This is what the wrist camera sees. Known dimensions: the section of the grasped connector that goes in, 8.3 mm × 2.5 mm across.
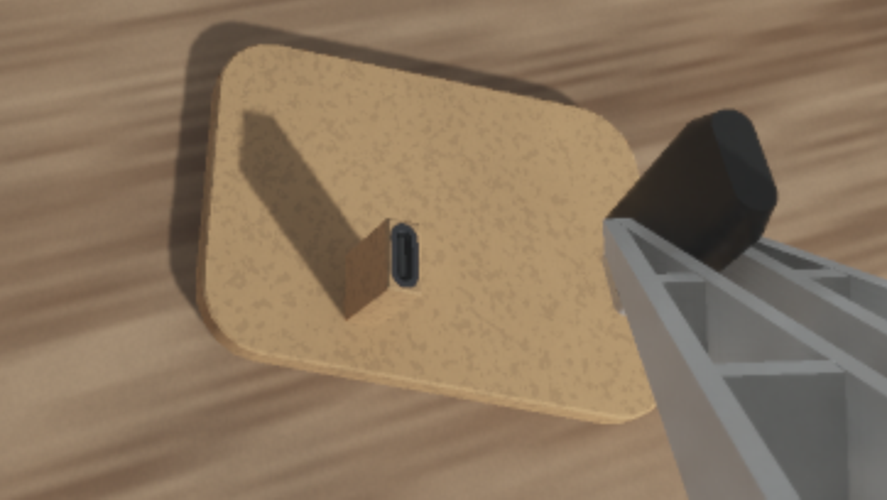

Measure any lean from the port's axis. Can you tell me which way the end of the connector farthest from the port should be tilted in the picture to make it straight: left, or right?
Right
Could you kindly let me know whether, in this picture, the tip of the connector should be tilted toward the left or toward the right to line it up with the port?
The tip should be tilted toward the left.
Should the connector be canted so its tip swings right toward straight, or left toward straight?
Left
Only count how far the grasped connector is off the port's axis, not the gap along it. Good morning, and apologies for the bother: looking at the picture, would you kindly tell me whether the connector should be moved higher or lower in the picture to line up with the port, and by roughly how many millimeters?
Higher, by 15.1 mm
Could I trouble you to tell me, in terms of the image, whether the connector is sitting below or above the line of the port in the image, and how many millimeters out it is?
Below, 15.1 mm
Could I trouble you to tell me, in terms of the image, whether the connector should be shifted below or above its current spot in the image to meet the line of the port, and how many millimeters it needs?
Above, 15.1 mm
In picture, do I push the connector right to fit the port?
No
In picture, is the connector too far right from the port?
Yes
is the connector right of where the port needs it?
yes
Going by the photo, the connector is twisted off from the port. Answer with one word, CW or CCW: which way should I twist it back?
CW
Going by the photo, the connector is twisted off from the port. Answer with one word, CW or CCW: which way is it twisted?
CCW
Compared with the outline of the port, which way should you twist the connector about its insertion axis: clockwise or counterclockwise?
Twist it clockwise.
